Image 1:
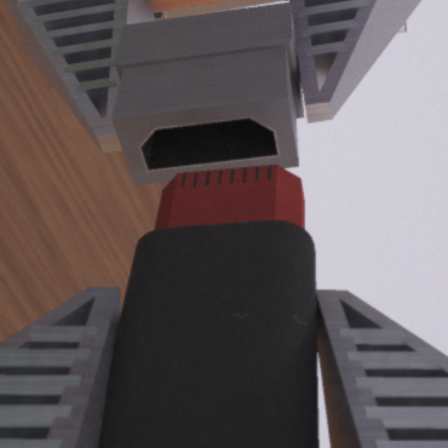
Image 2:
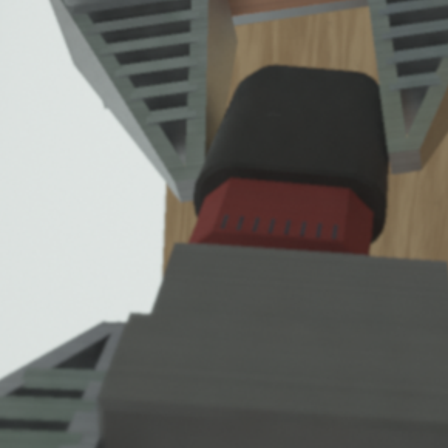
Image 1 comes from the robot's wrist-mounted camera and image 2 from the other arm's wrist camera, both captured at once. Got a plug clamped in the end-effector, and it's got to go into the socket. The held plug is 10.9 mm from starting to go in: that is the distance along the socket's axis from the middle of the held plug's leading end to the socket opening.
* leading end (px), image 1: [231, 186]
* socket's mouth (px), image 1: [207, 143]
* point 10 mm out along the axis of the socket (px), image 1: [204, 182]
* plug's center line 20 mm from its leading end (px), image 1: [222, 280]
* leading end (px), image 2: [276, 265]
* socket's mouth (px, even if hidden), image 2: [307, 310]
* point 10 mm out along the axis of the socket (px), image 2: [311, 264]
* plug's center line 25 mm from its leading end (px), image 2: [297, 174]
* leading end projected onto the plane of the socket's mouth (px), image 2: [268, 314]
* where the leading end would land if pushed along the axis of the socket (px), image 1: [233, 144]
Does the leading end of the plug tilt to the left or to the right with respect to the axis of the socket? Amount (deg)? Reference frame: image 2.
left, 2°
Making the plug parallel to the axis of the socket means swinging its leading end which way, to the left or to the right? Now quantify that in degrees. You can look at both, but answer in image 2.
right, 2°
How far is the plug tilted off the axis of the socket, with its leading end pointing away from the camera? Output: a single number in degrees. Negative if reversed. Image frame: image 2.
1
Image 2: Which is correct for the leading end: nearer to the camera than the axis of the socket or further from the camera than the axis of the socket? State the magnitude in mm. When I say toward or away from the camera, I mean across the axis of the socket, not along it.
further, 1 mm
